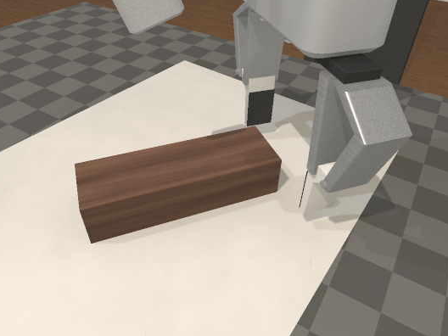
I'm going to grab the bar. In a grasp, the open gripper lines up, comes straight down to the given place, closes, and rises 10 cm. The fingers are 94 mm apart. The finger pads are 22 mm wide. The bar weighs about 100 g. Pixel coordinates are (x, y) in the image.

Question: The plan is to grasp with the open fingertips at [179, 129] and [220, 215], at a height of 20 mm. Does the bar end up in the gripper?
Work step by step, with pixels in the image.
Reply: Way in: clear.
The fingers overlap it by 10 mm from their tips.
Width at the pads: 42 mm
Once gripped, the pads press on it head-on.
Weight: about 100 g
Center of mass: [181, 178], 12 mm horizontally from the middle of where it's gripped
The pads can hold that.
Answer: Yes.
